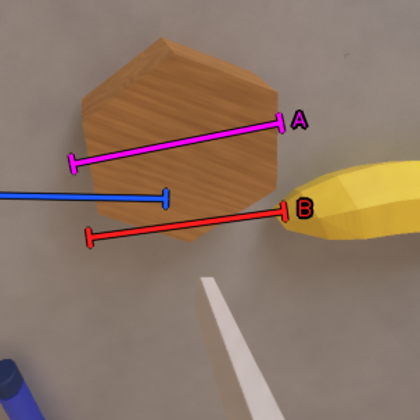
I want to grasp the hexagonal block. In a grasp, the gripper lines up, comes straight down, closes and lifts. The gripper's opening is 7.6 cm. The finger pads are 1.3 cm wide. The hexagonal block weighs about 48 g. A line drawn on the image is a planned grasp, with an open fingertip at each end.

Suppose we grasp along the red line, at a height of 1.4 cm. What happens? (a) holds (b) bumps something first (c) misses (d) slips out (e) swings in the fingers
d
